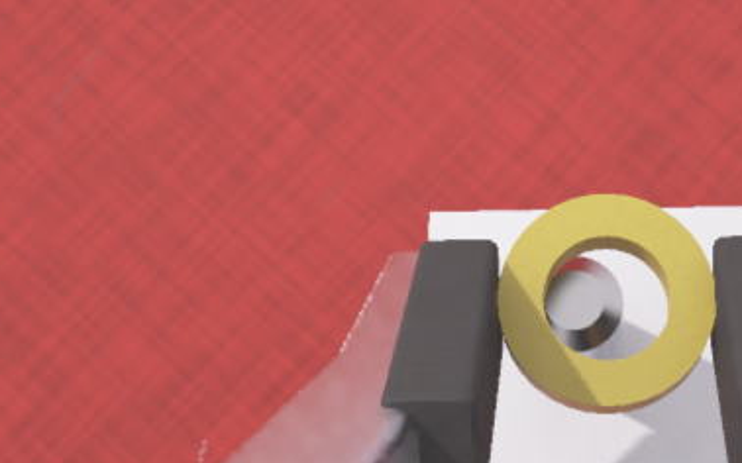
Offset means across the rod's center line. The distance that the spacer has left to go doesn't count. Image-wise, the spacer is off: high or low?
Low
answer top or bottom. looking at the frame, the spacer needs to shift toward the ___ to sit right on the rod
top
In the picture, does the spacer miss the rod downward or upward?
It misses downward in the picture.
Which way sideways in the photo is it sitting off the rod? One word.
right
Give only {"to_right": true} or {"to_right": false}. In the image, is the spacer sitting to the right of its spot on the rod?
{"to_right": true}
